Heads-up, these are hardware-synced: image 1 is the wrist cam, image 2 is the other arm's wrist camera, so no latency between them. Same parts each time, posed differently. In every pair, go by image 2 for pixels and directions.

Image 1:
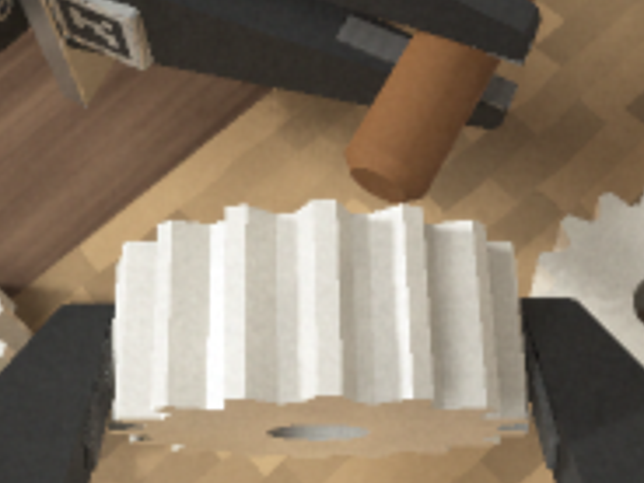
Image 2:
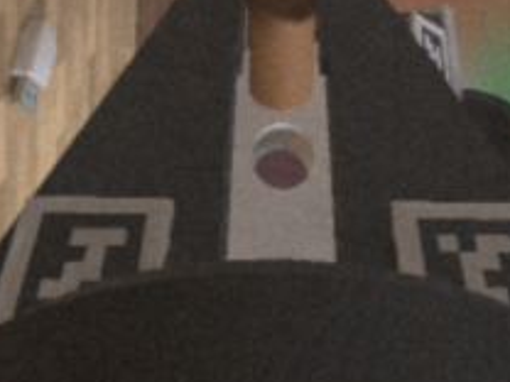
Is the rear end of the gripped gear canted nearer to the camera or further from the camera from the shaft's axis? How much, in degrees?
30 deg further
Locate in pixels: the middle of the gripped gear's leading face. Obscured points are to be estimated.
(282, 155)
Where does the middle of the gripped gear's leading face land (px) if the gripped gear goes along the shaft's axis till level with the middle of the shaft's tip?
(282, 102)
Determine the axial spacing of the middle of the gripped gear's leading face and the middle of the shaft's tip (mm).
13.6

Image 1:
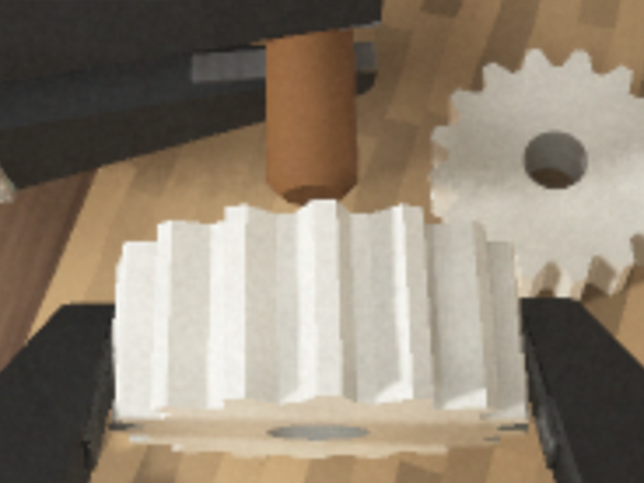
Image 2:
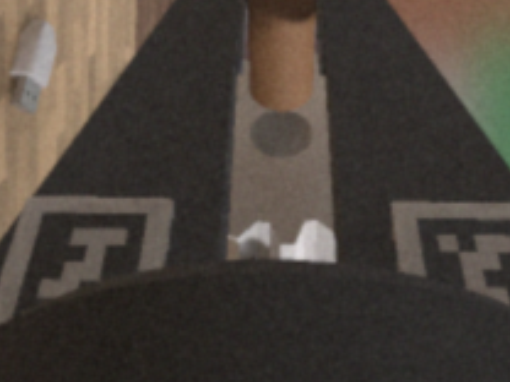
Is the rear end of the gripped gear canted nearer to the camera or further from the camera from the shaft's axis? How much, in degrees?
0 deg
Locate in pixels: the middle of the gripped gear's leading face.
(281, 133)
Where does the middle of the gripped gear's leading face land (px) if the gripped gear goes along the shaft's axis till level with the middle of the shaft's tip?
(281, 95)
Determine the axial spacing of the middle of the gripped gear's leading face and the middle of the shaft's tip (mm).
9.3
